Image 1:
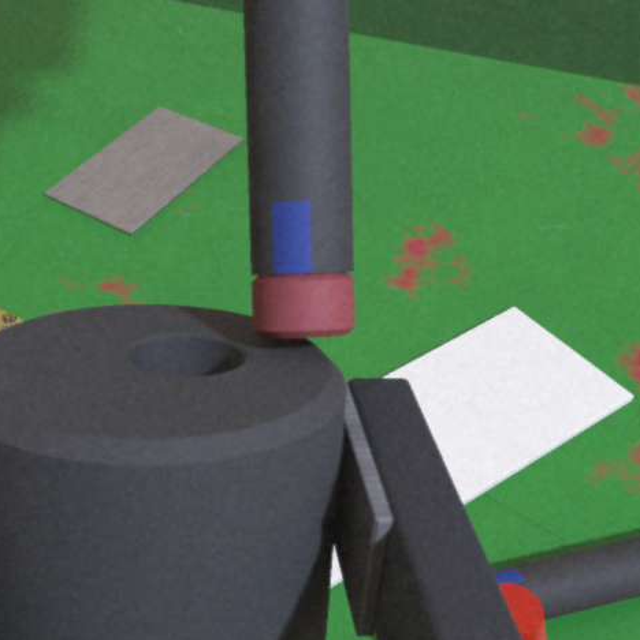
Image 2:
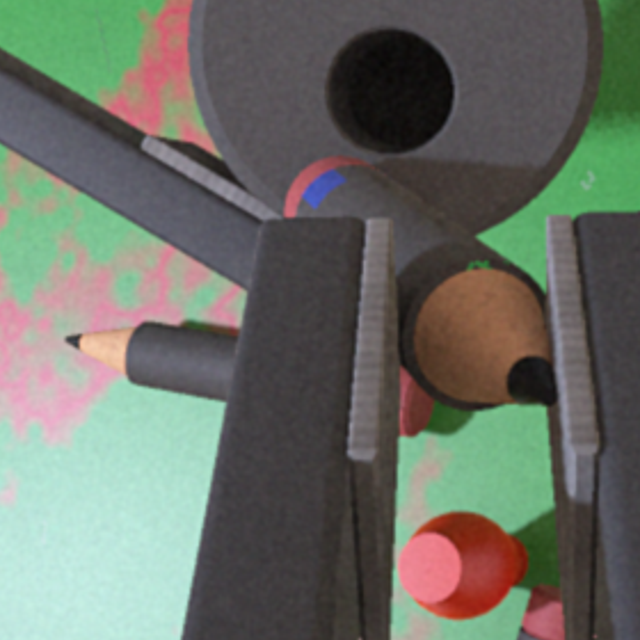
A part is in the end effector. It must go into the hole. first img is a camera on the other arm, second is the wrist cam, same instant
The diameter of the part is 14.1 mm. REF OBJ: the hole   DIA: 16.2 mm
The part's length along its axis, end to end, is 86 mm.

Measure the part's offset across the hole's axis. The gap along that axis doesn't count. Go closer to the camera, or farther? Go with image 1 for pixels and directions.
Closer.
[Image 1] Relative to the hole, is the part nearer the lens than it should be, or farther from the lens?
Farther
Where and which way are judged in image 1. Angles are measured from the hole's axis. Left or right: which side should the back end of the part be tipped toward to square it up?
Right
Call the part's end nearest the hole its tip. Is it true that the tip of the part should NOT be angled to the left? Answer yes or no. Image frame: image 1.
no
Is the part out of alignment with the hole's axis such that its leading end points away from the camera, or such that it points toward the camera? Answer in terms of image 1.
Toward
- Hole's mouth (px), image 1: [186, 353]
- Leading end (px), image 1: [303, 335]
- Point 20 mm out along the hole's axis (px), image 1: [188, 210]
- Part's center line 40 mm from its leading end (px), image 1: [296, 40]
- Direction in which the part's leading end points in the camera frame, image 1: [0.04, 1.00, 0.09]
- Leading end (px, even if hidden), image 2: [338, 209]
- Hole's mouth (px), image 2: [391, 91]
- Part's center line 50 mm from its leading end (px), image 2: [435, 295]
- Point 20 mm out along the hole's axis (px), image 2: [383, 90]
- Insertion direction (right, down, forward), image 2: [-0.02, -0.05, 1.00]
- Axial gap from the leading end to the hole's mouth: 2.1 mm
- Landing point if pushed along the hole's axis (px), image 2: [339, 208]
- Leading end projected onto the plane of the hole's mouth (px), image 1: [302, 349]
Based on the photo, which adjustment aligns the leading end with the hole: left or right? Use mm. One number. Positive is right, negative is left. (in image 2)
6.7
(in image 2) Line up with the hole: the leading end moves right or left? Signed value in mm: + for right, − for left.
6.7
